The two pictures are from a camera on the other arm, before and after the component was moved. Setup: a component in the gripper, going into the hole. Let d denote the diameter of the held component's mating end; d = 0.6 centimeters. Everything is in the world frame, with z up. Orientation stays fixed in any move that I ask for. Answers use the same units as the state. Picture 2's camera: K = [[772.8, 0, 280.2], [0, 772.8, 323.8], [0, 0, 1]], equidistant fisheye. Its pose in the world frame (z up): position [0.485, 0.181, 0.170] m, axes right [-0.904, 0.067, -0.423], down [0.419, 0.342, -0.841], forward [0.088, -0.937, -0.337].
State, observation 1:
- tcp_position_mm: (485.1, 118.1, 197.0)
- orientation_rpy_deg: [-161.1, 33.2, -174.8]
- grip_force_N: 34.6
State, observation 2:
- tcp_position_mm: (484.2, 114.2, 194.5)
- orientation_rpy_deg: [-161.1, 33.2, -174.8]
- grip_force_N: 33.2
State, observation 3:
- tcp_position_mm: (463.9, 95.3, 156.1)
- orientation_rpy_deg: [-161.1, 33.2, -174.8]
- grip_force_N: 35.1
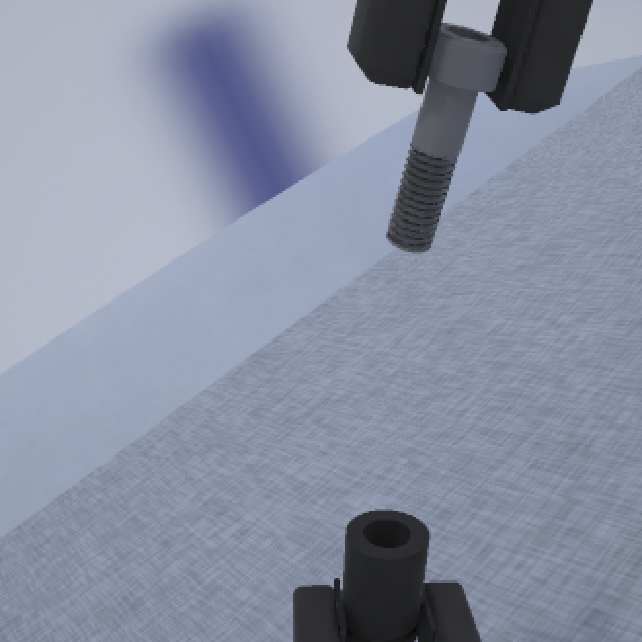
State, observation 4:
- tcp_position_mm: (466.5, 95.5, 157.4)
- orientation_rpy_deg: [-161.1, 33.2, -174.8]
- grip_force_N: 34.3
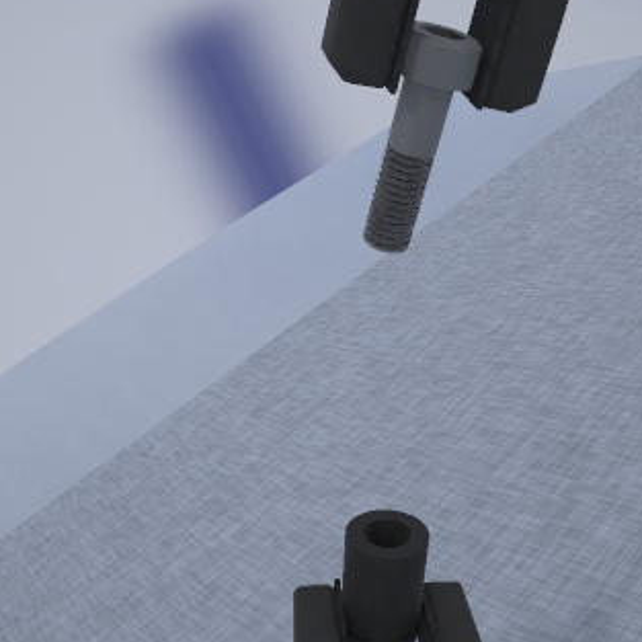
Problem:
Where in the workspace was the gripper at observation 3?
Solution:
(463.9, 95.3, 156.1)
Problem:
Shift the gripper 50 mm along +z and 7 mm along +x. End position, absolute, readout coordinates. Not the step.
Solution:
(473.5, 95.5, 207.4)
